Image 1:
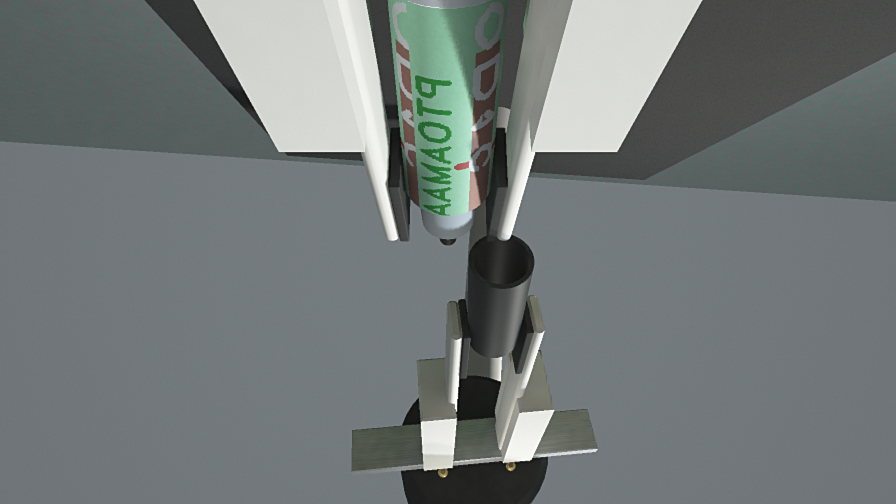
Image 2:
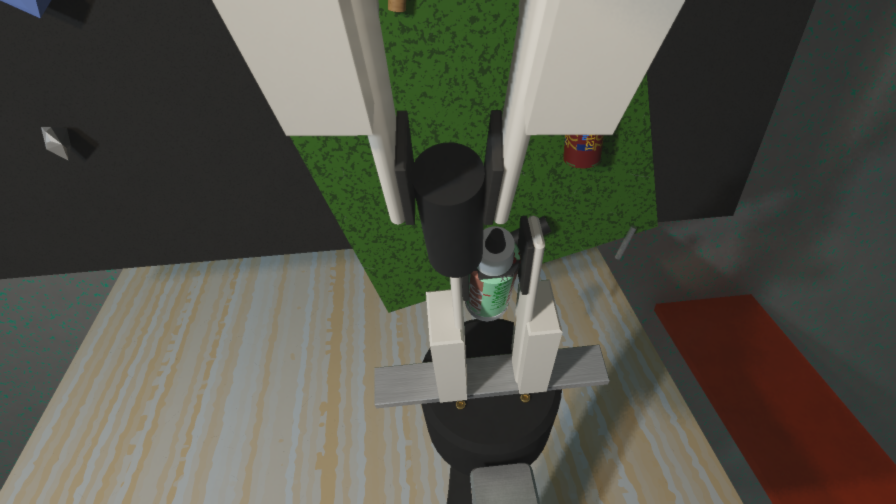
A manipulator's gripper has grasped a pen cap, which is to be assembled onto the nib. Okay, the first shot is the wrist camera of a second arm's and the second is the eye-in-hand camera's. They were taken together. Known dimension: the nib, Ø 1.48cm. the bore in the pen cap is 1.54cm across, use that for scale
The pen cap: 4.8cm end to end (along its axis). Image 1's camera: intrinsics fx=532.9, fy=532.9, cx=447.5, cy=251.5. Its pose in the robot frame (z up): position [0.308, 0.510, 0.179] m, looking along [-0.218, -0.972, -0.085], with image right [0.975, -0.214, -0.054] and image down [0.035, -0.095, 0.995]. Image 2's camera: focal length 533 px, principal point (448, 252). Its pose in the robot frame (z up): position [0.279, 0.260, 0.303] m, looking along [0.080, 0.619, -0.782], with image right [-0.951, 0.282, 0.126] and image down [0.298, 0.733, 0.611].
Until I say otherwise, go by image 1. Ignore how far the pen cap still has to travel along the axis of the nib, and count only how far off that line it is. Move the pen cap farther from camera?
Yes
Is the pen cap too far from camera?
No
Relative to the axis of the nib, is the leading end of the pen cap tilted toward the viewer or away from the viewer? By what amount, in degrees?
Toward, 3°
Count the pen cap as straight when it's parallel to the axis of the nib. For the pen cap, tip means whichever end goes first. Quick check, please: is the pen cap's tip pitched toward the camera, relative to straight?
Yes
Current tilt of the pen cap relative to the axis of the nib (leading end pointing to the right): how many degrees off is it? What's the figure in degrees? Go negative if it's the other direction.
-1
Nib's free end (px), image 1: (448, 238)
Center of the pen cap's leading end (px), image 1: (501, 259)
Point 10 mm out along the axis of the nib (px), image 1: (448, 259)
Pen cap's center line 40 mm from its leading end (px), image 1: (493, 323)
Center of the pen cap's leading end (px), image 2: (455, 252)
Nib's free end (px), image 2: (496, 234)
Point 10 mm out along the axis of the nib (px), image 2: (498, 221)
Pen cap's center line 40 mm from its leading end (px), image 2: (449, 190)
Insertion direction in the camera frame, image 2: [0.03, 0.36, 0.93]
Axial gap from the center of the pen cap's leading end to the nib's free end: 1.6 mm
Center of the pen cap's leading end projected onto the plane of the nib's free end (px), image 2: (455, 254)
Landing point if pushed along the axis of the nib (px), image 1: (501, 256)
